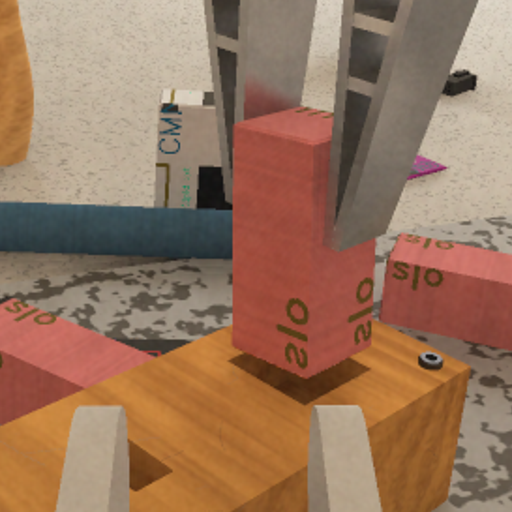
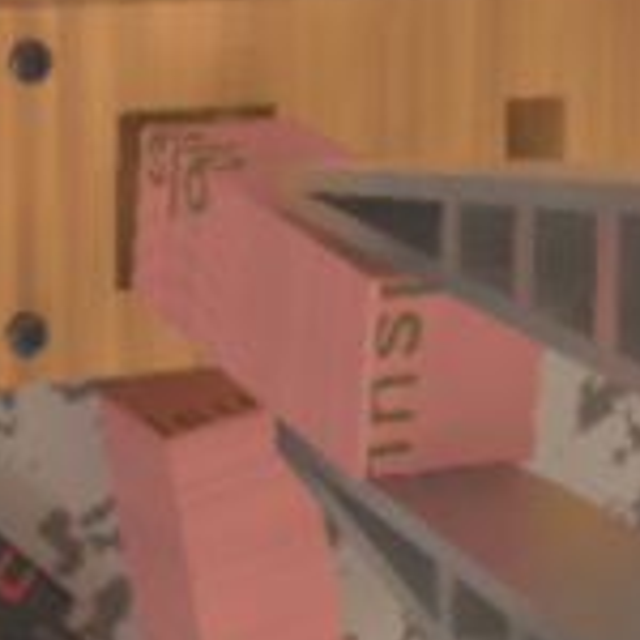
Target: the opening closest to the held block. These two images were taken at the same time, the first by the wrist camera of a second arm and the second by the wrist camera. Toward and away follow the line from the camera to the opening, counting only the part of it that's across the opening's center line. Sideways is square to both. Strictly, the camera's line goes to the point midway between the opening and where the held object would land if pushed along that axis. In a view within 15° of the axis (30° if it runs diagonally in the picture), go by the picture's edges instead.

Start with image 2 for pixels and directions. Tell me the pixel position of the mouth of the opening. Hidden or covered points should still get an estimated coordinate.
x=195, y=196
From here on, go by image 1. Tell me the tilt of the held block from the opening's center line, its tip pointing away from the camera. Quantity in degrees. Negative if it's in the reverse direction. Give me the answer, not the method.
-4
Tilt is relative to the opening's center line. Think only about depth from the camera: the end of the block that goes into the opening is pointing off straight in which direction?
Toward the camera
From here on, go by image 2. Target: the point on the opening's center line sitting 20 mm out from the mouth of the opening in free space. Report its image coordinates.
x=296, y=244
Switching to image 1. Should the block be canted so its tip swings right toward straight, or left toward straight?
Left
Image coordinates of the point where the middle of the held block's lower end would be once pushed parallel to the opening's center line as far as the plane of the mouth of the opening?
x=299, y=364
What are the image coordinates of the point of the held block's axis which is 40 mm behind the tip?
x=307, y=139
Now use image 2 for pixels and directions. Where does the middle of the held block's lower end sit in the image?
x=211, y=203
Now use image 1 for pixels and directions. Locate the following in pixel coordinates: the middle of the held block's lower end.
x=301, y=348
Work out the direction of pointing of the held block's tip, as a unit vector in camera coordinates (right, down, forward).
[-0.01, 0.95, 0.30]
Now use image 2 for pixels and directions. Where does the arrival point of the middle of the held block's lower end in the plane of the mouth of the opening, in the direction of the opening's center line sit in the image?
x=195, y=196
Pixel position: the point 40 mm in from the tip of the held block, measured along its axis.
x=436, y=358
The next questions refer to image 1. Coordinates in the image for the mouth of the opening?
x=299, y=364
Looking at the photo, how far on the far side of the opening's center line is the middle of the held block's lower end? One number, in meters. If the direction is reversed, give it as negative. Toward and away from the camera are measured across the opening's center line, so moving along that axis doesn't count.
0.000
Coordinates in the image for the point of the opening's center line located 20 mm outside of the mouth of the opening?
x=309, y=268
